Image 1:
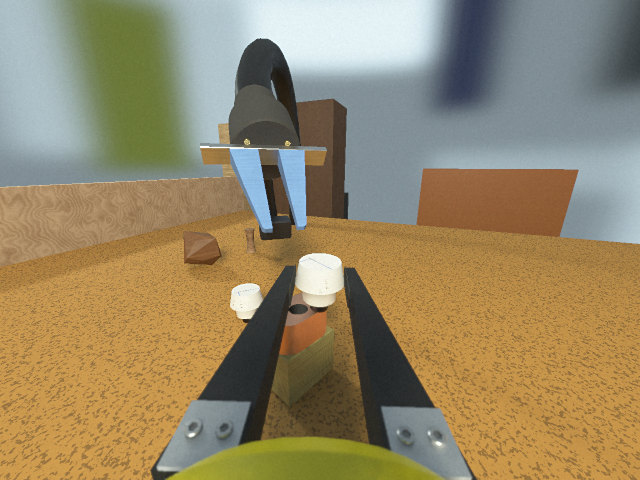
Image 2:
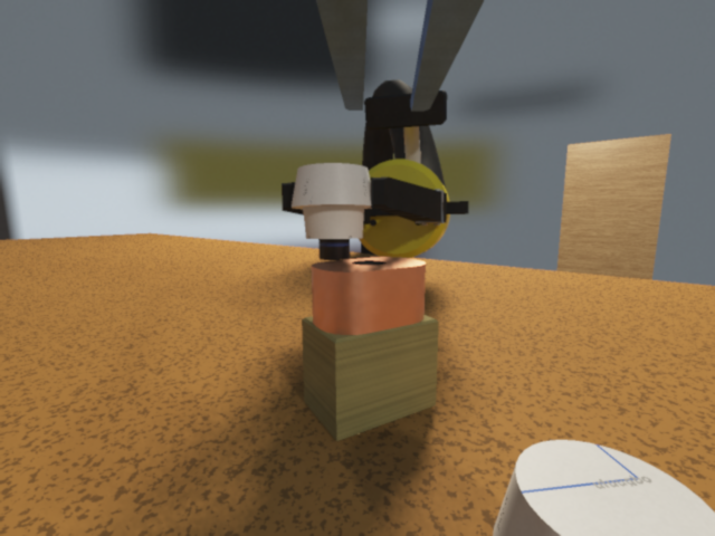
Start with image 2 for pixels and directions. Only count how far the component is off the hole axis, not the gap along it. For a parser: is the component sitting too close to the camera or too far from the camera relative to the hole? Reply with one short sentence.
It is too far from the camera.

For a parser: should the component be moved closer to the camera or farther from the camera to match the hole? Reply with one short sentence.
It should be moved closer to the camera.

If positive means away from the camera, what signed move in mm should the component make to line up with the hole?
-4 mm

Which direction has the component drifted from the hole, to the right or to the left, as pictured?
It has drifted to the left.

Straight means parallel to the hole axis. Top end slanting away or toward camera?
away

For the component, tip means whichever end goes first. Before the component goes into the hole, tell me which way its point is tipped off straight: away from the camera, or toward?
Toward

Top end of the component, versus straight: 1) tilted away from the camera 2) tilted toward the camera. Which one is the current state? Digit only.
1
